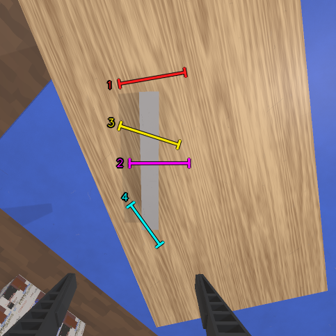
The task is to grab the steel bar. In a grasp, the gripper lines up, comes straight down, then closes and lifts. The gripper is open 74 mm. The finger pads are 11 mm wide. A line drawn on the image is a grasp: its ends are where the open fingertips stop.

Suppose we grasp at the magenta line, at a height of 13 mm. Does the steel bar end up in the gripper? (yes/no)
yes
